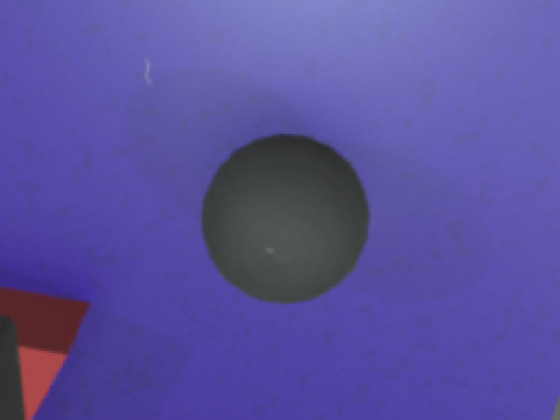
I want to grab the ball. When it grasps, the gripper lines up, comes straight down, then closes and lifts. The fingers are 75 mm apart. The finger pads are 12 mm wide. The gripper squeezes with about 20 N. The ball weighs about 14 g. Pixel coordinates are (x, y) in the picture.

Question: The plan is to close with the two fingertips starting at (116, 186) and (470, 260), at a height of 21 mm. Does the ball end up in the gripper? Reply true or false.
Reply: true
